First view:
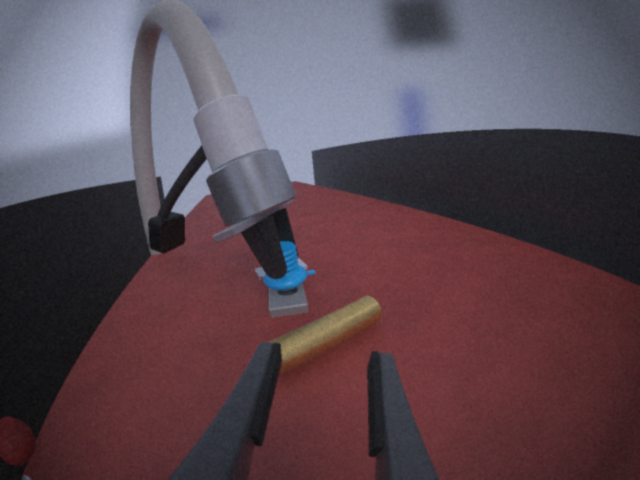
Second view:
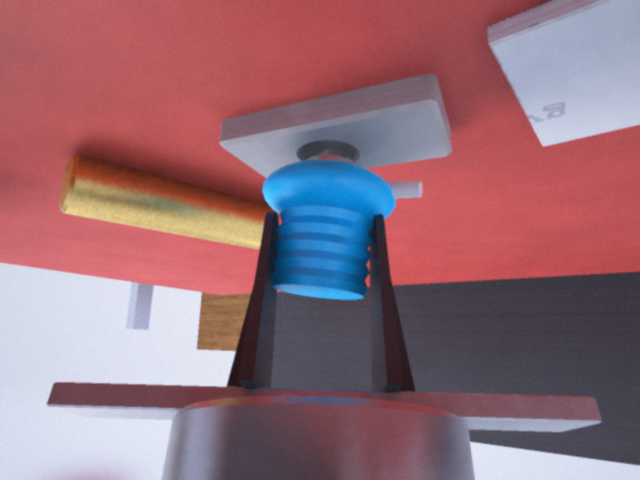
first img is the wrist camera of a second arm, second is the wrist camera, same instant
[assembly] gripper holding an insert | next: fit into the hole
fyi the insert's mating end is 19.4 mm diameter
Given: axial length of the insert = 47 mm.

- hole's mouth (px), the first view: (287, 290)
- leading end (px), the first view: (287, 289)
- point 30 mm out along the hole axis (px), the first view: (283, 263)
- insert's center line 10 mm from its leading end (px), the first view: (286, 280)
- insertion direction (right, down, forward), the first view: [0.09, 0.95, 0.30]
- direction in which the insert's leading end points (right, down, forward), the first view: [0.12, 0.92, 0.38]
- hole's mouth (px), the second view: (328, 154)
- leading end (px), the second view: (333, 155)
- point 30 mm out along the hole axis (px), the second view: (326, 239)
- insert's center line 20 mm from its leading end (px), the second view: (327, 211)
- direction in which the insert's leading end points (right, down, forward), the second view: [0.11, -0.96, 0.24]
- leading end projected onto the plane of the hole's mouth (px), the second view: (333, 154)
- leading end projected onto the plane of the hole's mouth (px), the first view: (287, 289)
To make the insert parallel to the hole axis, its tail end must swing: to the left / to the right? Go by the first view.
right
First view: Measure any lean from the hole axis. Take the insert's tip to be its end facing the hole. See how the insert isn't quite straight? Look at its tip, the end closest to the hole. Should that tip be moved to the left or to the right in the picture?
Left
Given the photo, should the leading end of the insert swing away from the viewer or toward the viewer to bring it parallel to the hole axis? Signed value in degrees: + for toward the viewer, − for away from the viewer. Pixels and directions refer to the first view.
5
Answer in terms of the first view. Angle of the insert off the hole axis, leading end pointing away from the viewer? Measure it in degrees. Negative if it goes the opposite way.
5
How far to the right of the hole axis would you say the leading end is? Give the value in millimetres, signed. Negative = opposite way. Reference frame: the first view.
0
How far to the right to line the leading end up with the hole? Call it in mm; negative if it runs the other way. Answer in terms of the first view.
0
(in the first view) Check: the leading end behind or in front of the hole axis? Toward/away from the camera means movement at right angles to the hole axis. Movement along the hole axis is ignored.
behind
